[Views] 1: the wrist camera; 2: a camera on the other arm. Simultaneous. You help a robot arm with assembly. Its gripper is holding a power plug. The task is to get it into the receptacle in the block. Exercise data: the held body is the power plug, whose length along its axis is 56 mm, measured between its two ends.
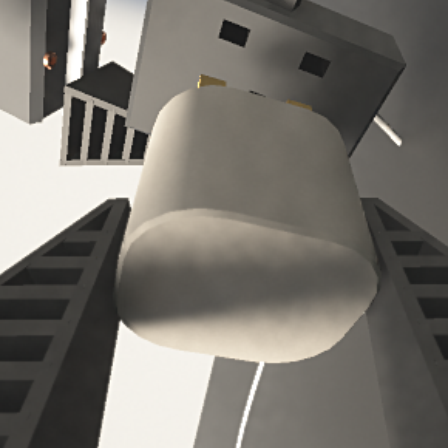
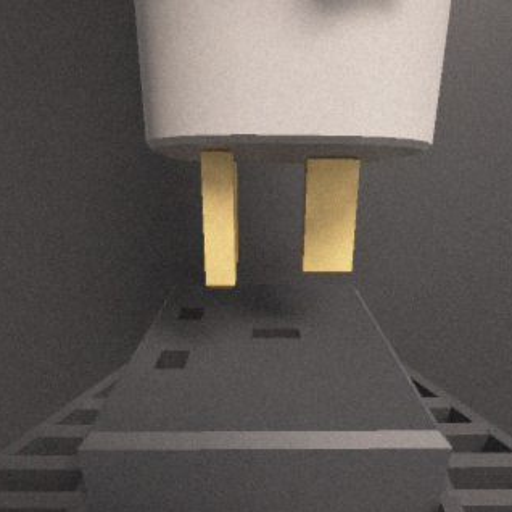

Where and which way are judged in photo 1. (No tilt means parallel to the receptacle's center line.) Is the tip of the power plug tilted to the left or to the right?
The tip is tilted to the left.
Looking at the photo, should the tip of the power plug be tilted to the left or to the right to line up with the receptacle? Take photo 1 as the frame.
To the right.
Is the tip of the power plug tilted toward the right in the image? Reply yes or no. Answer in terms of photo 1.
no
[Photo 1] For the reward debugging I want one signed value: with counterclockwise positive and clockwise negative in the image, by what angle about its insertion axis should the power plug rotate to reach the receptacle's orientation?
-2°
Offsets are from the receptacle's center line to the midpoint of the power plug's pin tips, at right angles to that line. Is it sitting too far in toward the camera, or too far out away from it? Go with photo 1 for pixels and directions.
Too far out away from it
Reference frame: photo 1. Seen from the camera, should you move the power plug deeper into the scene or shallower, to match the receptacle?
Shallower
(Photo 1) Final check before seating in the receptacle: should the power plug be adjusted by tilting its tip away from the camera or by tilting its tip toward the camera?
It should be adjusted by tilting its tip 2° away from the camera.
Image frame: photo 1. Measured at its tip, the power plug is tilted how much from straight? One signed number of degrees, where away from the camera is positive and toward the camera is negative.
-2°
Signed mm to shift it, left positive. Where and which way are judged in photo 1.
-3.0 mm
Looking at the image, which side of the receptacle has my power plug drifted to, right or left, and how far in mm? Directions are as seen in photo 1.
Left, 3.0 mm
